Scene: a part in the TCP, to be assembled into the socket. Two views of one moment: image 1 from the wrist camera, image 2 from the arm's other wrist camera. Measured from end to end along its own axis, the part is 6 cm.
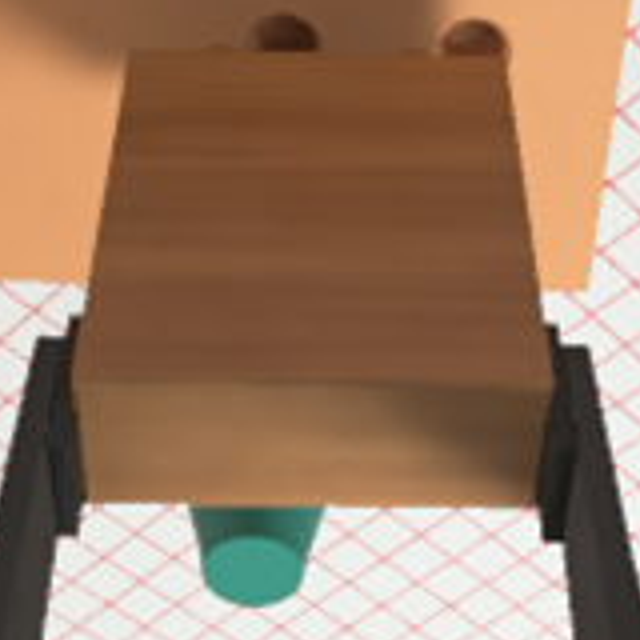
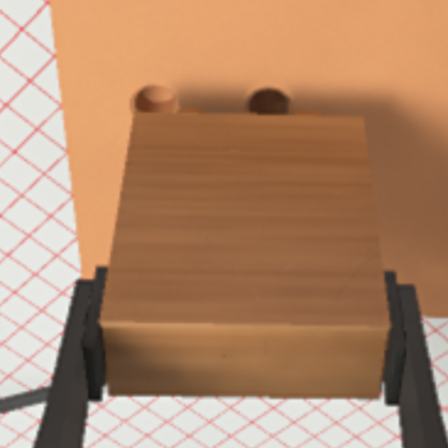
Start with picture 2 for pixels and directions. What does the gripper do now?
Shift the part 6.7 mm to the left. Then slide it straight in.

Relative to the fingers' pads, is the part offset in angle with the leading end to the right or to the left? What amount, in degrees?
0°
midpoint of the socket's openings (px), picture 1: [379, 50]
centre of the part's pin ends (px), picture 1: [318, 72]
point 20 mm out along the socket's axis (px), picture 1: [382, 151]
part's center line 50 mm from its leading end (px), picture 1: [313, 370]
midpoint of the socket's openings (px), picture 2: [211, 107]
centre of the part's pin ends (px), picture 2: [248, 123]
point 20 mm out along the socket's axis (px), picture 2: [207, 170]
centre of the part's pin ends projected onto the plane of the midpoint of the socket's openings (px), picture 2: [248, 108]
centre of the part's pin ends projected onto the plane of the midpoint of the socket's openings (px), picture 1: [318, 48]
